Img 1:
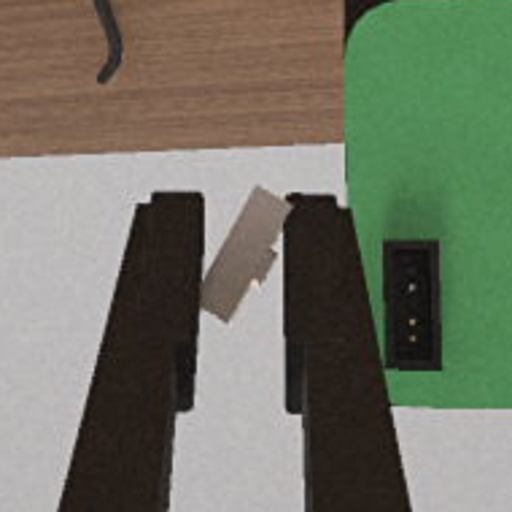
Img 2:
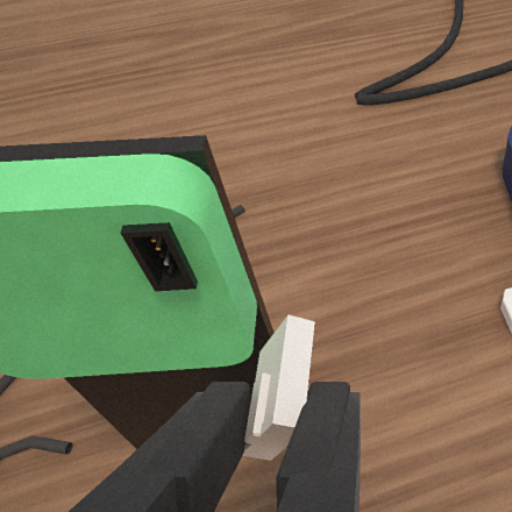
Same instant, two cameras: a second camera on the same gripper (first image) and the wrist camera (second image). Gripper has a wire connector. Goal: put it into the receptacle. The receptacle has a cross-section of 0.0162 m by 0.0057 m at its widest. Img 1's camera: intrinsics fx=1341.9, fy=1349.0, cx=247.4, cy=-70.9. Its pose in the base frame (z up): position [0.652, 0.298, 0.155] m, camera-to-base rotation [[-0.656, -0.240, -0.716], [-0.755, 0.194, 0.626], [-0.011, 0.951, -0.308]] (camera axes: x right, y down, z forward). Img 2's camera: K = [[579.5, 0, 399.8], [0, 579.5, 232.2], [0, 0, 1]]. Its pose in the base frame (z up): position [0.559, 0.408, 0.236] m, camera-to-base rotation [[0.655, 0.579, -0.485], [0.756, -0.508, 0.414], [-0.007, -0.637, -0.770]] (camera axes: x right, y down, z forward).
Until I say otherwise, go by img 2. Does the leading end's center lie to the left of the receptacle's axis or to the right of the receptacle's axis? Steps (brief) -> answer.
Leading end at (286, 335), receptacle at (160, 262)
Gap along the axis ≈ 15.6 mm
Pushed straight in, it lands at (290, 267)
Its miss has a component of 129.1 px right
Scale that way ≈ 5.23 px/mm
Offset = 129.1 / 5.23 = 24.7 mm
So: Right

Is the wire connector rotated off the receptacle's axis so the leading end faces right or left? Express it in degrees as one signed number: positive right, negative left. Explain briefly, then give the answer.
Leading end at (286, 335)
10 mm back along its center line: (279, 386)
If it were straight, that would be at (283, 386)
The difference has a component of 3.8 px left
At about 5.78 px/mm, that's 3.8 / 5.78 = 0.7 mm
Its rear end leans asin(0.7 / 10) = 4° that way, so its leading end points right
So: 4

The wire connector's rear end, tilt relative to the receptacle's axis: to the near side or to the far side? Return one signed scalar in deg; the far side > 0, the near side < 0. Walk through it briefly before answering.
If it were straight, the wire connector would be seen about 60° from end-on
It's seen about 62° from end-on
Its rear end leans 62 - 60 = 2° to the far side, so its leading end points to the near side
So: 2

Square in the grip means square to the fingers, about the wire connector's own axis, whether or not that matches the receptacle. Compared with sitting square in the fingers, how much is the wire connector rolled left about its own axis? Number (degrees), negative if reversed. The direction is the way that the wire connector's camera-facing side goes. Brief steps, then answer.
Across its leading end, its midline runs from (273, 332) to (299, 339)
Square in the fingers, that would run from (273, 335) to (300, 335)
So it's rolled about 29° right
So: -29

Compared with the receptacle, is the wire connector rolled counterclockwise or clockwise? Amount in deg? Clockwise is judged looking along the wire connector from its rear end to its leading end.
Clockwise, 29°

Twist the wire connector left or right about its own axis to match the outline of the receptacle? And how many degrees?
Left, 29°

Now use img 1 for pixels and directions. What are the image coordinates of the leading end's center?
(242, 266)

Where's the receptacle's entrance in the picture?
(412, 303)

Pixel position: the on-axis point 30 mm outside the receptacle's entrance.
(422, 293)

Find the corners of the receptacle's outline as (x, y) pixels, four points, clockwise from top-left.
(392, 248), (429, 248), (433, 360), (394, 360)

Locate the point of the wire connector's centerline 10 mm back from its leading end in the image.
(242, 260)

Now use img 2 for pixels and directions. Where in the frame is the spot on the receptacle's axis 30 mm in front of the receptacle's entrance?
(125, 411)

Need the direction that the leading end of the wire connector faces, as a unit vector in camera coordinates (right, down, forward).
[0.00, -0.78, 0.63]

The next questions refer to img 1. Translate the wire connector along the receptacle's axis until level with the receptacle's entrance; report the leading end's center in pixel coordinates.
(250, 273)

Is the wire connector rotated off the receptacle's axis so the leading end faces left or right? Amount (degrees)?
Left, 4°

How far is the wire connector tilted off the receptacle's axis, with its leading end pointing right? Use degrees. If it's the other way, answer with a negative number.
-4

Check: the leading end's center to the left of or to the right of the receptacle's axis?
Left
